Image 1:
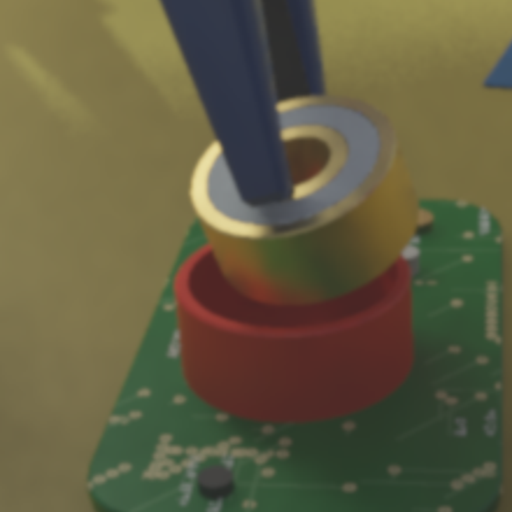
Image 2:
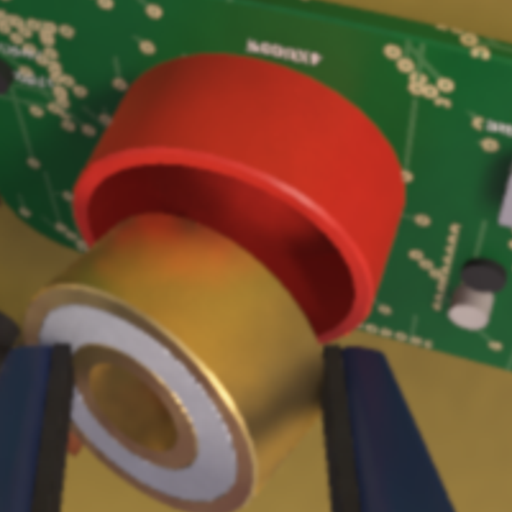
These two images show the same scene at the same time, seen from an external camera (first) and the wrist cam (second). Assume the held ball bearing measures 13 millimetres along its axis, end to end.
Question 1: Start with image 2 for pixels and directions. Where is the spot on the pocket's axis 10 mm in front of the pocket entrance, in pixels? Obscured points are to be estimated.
(185, 335)
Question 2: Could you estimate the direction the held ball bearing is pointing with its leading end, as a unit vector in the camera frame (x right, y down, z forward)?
[0.59, -0.56, 0.58]
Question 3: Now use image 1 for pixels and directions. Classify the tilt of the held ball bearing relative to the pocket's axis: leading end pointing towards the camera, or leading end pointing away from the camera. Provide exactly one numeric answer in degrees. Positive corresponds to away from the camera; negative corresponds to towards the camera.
14
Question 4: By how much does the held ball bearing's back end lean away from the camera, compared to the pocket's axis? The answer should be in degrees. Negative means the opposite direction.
-14
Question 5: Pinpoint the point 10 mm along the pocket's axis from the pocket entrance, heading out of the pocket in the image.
(289, 212)
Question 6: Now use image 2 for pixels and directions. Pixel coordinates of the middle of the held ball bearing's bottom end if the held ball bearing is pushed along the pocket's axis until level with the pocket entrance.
(228, 282)
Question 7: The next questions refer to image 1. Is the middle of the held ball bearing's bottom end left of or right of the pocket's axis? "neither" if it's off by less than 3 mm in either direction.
Right
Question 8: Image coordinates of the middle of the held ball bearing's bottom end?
(318, 229)
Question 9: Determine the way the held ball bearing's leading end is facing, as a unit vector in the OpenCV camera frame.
[0.29, 0.79, 0.54]
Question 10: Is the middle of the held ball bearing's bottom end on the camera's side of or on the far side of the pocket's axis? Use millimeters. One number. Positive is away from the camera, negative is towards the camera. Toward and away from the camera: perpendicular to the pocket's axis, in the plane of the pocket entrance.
0
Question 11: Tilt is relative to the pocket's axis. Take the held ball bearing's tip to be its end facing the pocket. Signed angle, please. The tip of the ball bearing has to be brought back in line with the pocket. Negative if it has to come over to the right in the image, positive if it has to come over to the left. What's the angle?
14°
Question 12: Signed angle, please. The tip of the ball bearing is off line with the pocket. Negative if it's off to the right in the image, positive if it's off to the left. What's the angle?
-14°
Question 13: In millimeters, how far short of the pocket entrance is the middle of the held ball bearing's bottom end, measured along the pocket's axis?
7 mm
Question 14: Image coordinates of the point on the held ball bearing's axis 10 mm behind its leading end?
(298, 178)
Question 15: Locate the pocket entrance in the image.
(292, 274)
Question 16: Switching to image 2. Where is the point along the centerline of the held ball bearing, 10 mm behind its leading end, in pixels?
(150, 390)
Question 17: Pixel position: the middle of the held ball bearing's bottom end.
(207, 333)
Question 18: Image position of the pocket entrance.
(217, 260)
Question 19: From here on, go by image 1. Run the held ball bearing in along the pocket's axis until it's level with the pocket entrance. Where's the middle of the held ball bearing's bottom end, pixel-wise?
(320, 271)
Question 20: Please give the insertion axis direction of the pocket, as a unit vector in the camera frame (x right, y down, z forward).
[0.05, 0.94, 0.35]
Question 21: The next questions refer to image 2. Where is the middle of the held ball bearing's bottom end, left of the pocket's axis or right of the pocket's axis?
Right
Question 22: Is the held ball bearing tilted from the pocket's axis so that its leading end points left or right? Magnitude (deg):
Right, 18 deg
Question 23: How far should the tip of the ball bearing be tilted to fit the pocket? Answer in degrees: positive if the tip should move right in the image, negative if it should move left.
-18°
